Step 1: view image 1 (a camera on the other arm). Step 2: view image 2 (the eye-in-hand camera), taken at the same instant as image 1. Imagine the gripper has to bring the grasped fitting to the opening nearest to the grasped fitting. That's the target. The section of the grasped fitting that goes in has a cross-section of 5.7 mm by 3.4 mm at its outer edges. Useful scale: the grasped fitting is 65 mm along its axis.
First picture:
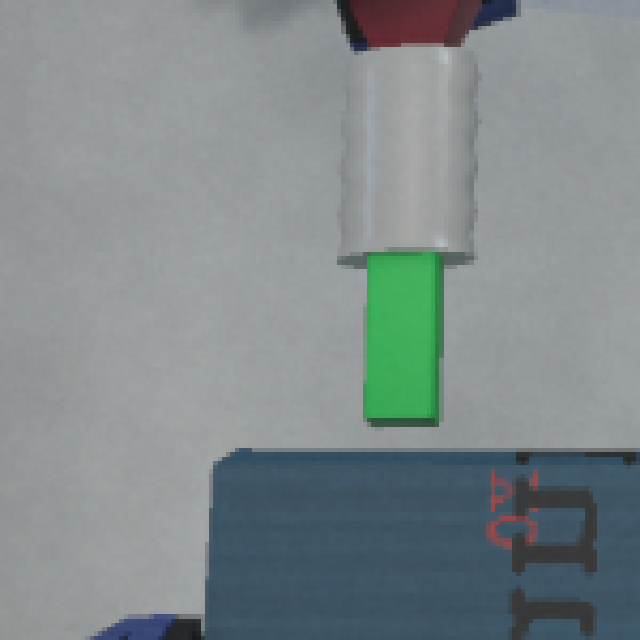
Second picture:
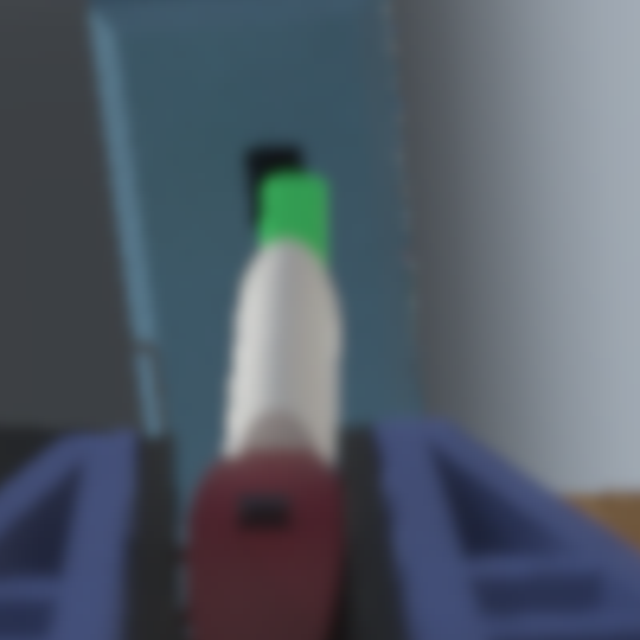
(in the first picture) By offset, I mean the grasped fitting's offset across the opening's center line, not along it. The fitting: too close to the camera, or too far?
Too far
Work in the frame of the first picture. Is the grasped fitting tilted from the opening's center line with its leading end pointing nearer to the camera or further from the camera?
Further
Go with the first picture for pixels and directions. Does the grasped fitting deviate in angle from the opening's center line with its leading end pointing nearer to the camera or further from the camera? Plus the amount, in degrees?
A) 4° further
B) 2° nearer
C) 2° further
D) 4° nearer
C
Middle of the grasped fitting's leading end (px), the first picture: (402, 422)
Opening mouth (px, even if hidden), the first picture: (400, 475)
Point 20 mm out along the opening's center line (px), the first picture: (411, 225)
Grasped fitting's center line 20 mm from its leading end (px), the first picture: (408, 174)
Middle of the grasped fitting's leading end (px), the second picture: (297, 219)
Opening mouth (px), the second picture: (277, 188)
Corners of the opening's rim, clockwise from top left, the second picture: (242, 146), (303, 141), (312, 230), (252, 235)
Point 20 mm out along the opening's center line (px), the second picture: (276, 362)
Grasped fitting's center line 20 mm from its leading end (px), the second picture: (285, 397)
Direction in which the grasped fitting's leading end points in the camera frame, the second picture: [0.04, -0.49, 0.87]
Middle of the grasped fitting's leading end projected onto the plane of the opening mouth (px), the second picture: (297, 183)
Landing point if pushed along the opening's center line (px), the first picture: (399, 479)
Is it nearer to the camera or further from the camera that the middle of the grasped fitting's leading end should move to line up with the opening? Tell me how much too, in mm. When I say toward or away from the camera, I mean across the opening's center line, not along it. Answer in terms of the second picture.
0.4 mm further
